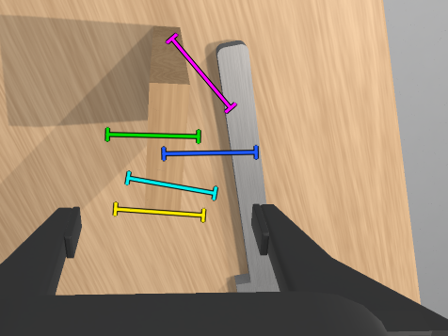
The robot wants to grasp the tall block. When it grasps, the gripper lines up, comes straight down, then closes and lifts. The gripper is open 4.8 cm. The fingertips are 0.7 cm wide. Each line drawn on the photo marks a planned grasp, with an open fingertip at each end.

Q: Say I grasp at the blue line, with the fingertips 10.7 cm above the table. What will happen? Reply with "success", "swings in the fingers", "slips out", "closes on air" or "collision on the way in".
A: collision on the way in
